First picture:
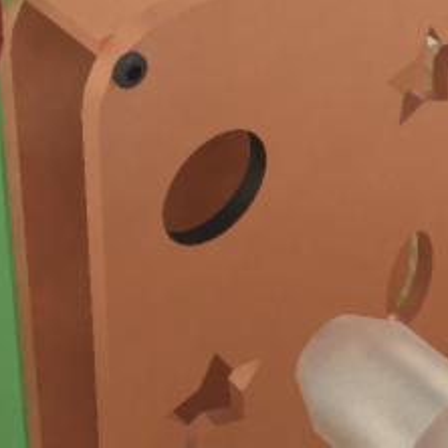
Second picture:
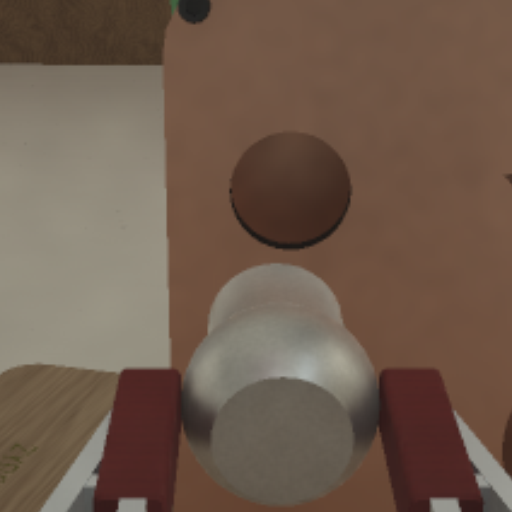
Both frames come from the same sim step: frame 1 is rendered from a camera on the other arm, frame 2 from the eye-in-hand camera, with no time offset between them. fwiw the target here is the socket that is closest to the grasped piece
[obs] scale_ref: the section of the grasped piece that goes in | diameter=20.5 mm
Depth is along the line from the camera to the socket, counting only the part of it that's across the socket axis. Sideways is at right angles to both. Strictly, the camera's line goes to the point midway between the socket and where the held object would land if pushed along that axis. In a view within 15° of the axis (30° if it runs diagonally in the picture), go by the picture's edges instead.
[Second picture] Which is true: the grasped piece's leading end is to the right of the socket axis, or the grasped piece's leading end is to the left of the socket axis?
Left
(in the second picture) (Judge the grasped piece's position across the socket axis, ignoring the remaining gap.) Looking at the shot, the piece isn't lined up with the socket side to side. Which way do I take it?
Right
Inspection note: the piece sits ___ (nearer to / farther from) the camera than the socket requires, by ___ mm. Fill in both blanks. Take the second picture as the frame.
Farther from, 11.0 mm
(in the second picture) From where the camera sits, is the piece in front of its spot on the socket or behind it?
behind
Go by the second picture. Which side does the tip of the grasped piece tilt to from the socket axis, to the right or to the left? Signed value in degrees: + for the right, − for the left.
-2
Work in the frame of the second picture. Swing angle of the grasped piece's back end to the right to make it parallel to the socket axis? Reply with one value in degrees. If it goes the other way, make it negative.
-2
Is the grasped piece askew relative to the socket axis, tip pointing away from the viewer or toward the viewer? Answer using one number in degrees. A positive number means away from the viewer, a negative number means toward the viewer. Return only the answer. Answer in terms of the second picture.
-2
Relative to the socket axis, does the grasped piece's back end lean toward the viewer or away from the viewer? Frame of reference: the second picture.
Away
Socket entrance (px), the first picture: (215, 188)
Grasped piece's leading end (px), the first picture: (327, 350)
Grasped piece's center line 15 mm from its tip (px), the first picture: (398, 410)
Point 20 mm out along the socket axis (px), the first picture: (298, 255)
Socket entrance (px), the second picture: (290, 191)
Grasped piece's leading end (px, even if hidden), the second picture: (274, 308)
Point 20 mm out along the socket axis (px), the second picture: (290, 223)
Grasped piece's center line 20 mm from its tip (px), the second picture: (277, 361)
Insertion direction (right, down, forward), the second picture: [0.03, -0.39, 0.92]
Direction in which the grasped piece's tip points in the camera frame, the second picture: [0.00, -0.42, 0.91]
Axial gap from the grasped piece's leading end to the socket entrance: 29.8 mm
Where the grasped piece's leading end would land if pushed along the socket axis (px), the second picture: (276, 251)
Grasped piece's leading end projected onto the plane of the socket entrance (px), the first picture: (204, 246)
